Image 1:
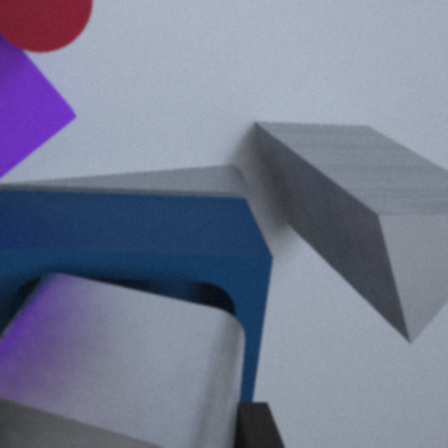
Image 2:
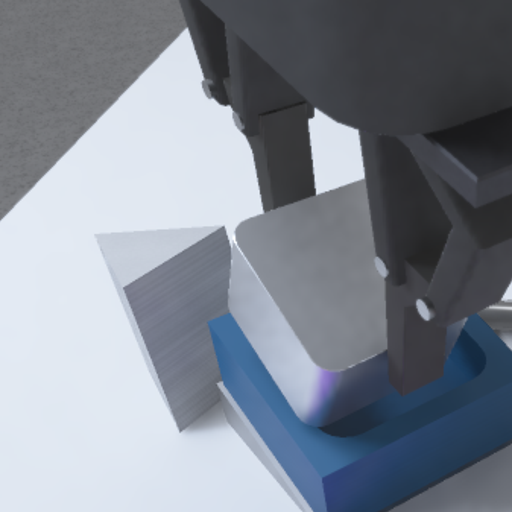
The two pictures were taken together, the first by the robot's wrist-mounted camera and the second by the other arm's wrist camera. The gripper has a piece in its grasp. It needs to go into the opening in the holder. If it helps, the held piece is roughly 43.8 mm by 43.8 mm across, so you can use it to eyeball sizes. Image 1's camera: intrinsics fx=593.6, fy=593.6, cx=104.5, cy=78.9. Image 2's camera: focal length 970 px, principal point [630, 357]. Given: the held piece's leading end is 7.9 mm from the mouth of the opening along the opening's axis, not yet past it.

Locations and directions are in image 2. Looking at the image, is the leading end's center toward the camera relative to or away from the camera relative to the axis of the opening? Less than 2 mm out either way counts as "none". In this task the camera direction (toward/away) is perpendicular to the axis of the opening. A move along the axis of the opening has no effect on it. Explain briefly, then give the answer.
Image 2: leading end at [340, 330], opening at [370, 346]
Image 1: leading end at [134, 375], opening at [119, 371]
Let g be the gap along the axis, d the offset away from image 2's camera, and s the offset to the right in image 2
s ≈ -7.3 mm
In image 2 it looks 5.0 mm out along the axis: 0.68 g + 0.73 d + 0.01 s = 5.0
In image 1 it looks 3.2 mm across the axis (right is positive): 0.87 d - 0.49 s = 3.2
Solving: g = 7.9 mm, d = -0.4 mm
Final answer: none
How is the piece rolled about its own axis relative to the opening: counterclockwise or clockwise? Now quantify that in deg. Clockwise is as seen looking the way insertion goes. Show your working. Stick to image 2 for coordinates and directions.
Across its leading end, its midline runs from [263, 364] to [411, 299]
Matched to the opening, that would run from [261, 361] to [412, 301]
So it's rolled about 2° counterclockwise
Final answer: counterclockwise, 2°
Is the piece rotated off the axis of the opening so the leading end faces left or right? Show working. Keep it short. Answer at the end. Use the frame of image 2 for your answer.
Leading end at [340, 330]
30 mm back along its center line: [357, 271]
If it were straight, that would be at [330, 244]
The difference has a component of 23.8 px right
At about 4.32 px/mm, that's 23.8 / 4.32 = 5.5 mm
Its rear end leans asin(5.5 / 30) = 11° that way, so its leading end points left
Final answer: left
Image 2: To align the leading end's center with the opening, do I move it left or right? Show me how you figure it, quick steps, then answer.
Leading end at [340, 330], opening at [370, 346]
Gap along the axis ≈ 7.9 mm
Pushed straight in, it lands at [343, 350]
Its miss has a component of 27.9 px left
Scale that way ≈ 3.82 px/mm
Offset = 27.9 / 3.82 = 7.3 mm
Final answer: right
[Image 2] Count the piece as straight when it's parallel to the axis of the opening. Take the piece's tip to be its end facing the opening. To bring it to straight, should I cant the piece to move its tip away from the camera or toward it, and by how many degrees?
Tip toward the camera, 17°
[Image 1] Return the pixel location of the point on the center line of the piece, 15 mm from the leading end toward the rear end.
[111, 434]
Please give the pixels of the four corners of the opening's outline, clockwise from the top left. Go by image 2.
[241, 326], [402, 262], [498, 366], [332, 448]
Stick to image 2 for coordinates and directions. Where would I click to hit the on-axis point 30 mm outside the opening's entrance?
[363, 265]
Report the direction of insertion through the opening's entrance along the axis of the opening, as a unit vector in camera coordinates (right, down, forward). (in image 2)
[-0.14, 0.68, 0.72]
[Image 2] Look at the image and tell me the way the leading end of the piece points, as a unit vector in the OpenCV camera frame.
[-0.38, 0.45, 0.81]
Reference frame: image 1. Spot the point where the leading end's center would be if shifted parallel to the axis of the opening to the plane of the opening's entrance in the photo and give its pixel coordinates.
[132, 347]
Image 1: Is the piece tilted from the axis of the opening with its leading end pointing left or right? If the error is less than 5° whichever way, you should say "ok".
right
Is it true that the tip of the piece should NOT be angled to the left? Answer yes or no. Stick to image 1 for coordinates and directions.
no
